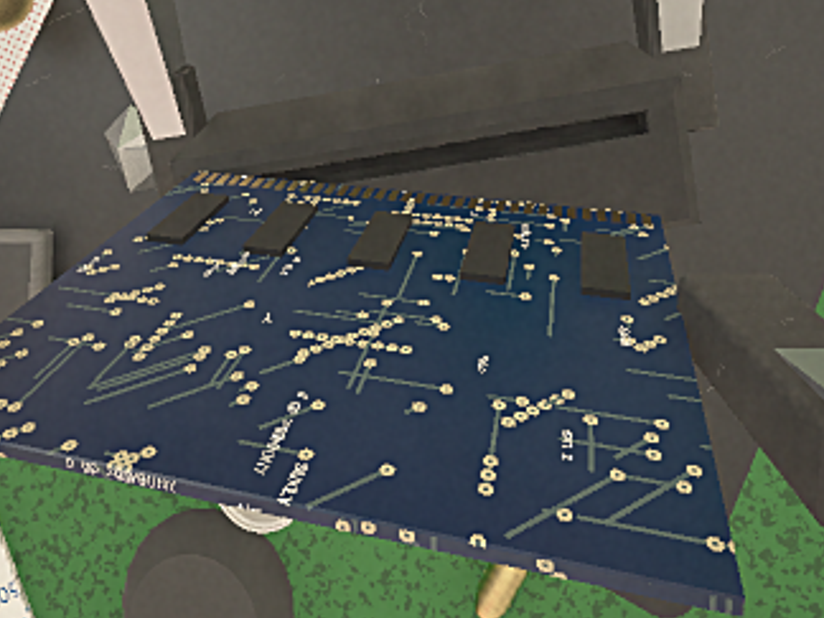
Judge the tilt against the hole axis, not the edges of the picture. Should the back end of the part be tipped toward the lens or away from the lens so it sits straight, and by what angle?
Toward the lens, 2.7°

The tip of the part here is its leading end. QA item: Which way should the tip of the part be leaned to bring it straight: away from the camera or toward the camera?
The tip should be leaned 2.7° away from the camera.

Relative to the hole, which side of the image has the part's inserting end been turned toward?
Right

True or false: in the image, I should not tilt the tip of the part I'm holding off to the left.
False

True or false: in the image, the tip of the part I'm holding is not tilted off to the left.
True

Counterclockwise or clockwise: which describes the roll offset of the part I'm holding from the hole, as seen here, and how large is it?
Clockwise, 10.5°.

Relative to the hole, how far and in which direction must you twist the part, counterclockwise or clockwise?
Twist it 10.5° counterclockwise.

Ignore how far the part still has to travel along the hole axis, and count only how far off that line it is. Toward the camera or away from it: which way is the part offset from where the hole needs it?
Away

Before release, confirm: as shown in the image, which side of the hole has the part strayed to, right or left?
Left
